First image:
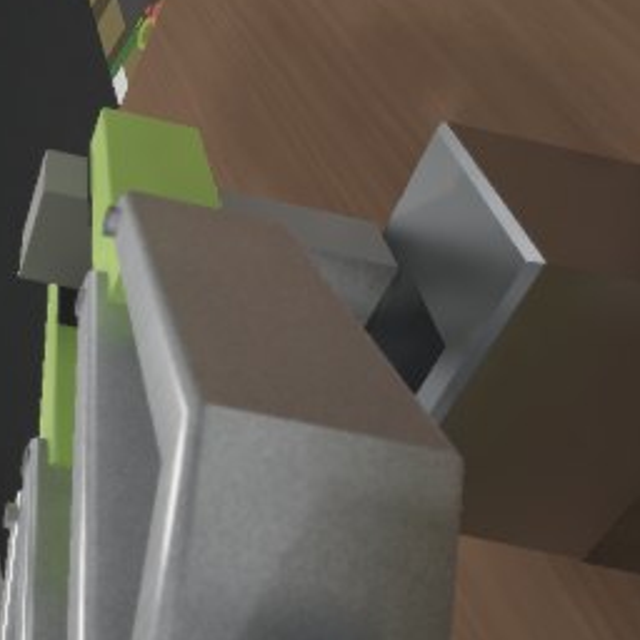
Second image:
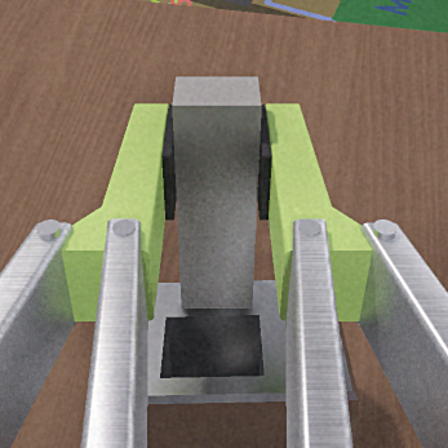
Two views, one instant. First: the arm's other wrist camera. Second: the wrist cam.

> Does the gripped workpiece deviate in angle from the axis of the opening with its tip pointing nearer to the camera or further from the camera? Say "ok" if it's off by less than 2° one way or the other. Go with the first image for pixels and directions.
Further
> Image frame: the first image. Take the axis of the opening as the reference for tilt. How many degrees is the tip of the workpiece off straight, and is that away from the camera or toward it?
3°, away from the camera
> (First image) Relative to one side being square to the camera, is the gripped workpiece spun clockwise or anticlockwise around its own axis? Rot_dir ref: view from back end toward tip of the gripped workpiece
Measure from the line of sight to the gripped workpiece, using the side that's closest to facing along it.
Clockwise
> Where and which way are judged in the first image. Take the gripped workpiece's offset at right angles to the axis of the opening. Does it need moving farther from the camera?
No.
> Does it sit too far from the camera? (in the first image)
Yes.
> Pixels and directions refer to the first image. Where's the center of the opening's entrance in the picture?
(393, 360)
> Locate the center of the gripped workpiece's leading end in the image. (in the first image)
(364, 284)
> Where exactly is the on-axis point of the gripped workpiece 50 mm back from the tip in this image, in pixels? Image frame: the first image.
(141, 236)
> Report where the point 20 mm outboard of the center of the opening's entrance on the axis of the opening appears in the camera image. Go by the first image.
(293, 339)
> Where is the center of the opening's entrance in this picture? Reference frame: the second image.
(212, 344)
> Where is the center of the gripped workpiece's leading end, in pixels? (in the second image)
(216, 289)
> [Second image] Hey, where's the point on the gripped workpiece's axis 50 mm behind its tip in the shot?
(216, 164)
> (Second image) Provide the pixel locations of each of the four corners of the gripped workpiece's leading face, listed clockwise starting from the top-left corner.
(183, 272), (250, 272), (252, 308), (181, 308)
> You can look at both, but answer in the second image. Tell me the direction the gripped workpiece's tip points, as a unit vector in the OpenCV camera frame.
[0.00, 0.84, 0.54]
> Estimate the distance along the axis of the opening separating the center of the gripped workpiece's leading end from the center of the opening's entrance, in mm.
0.9 mm
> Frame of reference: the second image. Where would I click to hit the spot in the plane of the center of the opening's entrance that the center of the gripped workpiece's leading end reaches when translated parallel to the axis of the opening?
(216, 291)
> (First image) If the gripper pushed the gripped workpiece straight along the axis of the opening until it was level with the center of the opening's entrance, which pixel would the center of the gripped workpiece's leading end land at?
(368, 285)
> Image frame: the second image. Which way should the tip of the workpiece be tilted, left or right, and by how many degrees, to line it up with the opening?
Right, 2 degrees
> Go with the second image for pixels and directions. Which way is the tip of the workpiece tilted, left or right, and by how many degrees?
Left, 2 degrees
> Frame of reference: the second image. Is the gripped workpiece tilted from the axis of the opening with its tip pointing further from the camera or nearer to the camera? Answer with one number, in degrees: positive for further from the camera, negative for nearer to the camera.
3
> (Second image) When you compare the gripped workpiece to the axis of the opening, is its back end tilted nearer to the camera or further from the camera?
Nearer
